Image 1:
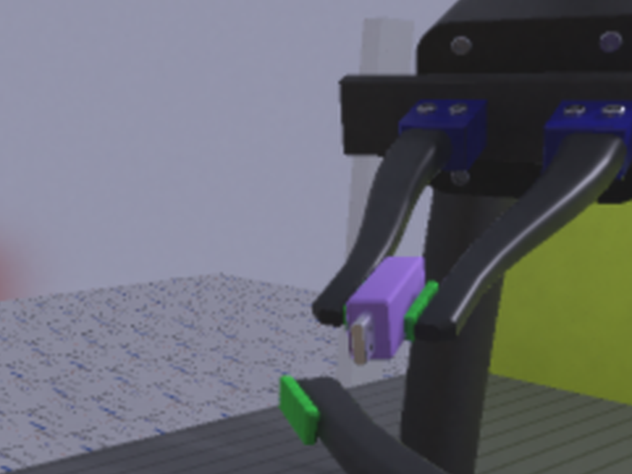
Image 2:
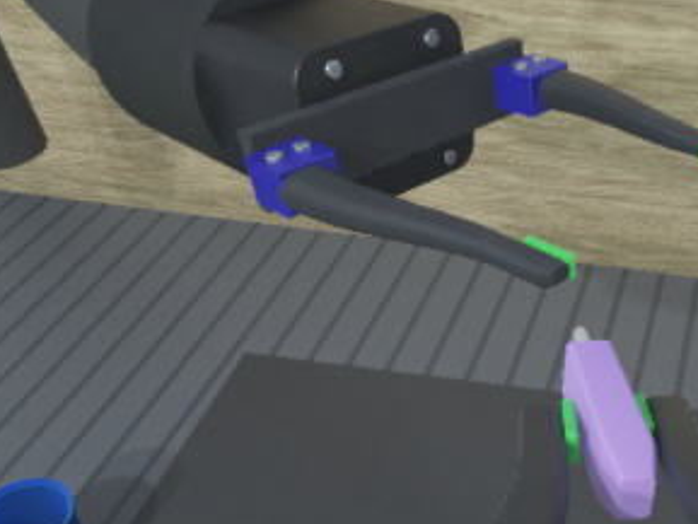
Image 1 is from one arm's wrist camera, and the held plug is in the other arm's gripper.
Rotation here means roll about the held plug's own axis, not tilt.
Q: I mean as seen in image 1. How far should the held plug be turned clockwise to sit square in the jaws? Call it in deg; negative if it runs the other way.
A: 6
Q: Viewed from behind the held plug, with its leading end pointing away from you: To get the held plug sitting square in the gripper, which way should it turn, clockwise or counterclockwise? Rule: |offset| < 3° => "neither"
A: counterclockwise
